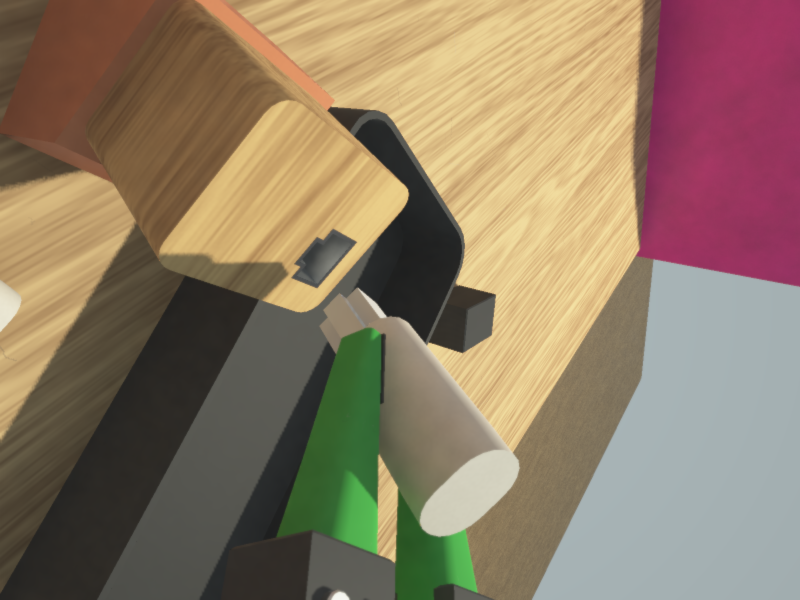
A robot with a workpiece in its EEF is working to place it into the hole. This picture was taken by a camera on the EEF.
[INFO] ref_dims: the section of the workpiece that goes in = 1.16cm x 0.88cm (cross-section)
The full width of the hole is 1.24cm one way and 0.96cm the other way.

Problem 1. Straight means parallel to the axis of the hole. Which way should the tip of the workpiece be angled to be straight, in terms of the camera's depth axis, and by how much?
Toward the camera, 19°

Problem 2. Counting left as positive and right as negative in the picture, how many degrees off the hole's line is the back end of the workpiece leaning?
2°

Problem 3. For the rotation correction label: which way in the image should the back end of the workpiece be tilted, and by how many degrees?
Right, 2°

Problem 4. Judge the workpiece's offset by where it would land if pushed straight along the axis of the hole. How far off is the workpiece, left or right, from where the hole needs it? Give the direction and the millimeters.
3.6 mm left

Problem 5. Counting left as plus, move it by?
-3.6 mm

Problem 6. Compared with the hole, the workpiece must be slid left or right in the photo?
Right

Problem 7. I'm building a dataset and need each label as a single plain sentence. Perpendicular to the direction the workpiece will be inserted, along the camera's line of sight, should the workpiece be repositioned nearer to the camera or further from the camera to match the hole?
It should be repositioned nearer to the camera.

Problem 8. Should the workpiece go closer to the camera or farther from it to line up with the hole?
Closer

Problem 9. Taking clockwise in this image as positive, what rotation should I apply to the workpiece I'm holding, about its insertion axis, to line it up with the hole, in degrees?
-7°

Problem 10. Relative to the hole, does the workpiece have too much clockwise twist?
Yes.

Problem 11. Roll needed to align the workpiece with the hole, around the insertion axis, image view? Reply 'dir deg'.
ccw 7
